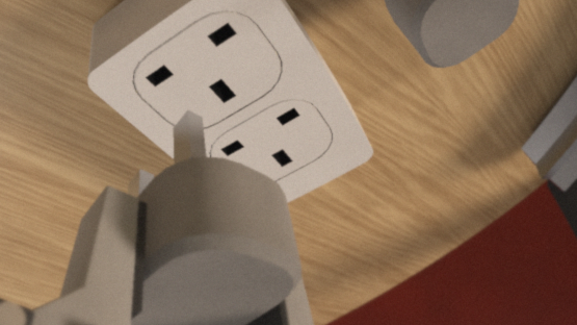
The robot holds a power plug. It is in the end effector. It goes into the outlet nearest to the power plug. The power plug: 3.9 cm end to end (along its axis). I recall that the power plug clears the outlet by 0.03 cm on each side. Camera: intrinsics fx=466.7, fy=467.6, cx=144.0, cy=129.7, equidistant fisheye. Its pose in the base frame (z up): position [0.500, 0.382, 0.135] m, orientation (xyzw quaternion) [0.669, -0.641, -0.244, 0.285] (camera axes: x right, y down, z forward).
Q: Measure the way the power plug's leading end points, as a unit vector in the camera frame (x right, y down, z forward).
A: [0.03, -0.64, 0.77]
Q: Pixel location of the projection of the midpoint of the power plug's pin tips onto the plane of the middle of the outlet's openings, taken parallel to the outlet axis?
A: [183, 90]
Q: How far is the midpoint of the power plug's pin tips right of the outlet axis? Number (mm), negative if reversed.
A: -8.3
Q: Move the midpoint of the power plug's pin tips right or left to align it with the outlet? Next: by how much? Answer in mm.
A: Right, 8.3 mm
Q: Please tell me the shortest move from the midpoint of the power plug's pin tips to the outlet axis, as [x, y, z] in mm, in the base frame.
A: [5.8, -6.9, 0.0]
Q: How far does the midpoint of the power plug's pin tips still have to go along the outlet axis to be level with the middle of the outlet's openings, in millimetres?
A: 29.7 mm
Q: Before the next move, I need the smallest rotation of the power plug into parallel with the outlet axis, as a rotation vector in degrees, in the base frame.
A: [4, -4, 0]
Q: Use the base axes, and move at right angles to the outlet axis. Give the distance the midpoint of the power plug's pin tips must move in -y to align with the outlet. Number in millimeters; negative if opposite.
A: 6.9
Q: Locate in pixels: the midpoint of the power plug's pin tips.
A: [195, 165]
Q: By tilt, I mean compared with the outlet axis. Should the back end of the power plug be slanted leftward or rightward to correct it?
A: It should be slanted rightward.
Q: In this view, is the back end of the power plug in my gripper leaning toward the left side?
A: Yes
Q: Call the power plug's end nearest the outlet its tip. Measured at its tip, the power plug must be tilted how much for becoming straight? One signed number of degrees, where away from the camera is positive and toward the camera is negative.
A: -5°
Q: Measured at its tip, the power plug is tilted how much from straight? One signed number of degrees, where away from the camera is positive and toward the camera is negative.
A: +5°
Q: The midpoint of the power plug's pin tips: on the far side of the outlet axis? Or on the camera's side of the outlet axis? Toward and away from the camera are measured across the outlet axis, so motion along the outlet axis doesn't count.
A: Far side
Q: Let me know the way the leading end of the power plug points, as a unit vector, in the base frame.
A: [-0.07, -0.07, -0.99]
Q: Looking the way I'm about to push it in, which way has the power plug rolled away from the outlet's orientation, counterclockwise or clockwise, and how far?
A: Counterclockwise, 21°.
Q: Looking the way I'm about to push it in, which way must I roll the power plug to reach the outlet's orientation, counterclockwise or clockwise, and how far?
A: Clockwise, 21°.
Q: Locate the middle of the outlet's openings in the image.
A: [208, 76]
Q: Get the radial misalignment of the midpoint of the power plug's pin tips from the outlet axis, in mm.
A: 9.0 mm
